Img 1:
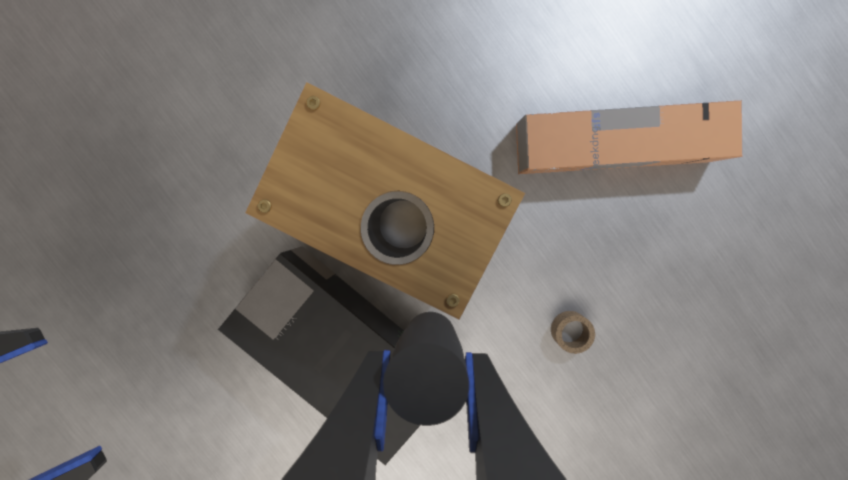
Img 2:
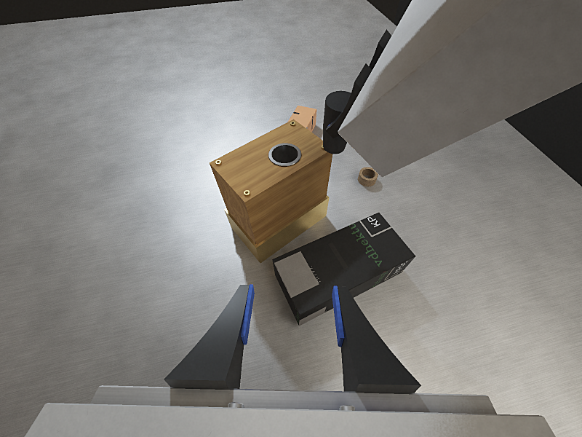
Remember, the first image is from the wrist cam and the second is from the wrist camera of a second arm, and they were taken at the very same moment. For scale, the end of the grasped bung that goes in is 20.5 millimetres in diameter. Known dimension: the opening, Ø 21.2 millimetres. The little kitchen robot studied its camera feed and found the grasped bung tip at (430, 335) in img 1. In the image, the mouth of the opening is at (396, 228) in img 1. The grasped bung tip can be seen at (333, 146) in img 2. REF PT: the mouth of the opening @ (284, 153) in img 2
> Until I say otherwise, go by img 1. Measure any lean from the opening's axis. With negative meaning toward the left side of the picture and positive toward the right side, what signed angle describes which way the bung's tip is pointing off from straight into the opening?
+2°
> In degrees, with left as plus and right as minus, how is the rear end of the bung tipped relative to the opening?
+2°
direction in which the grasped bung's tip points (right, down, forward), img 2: [0.00, 0.52, 0.85]
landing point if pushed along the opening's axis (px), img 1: (430, 327)
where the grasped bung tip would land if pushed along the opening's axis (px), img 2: (332, 156)
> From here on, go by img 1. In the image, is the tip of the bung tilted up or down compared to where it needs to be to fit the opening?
up
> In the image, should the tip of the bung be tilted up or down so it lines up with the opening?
down
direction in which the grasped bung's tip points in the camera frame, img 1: [0.05, -0.11, 0.99]
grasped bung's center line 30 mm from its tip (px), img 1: (427, 372)
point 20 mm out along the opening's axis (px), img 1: (391, 231)
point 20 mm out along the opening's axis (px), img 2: (283, 132)
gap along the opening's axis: 10.1 mm
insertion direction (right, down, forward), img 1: [0.01, -0.07, 1.00]
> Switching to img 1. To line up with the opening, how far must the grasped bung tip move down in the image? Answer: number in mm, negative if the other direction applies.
-35.7
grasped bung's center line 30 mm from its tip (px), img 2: (340, 111)
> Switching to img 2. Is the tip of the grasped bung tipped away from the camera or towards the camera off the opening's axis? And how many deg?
away, 3 degrees
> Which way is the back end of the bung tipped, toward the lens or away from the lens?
Toward the lens
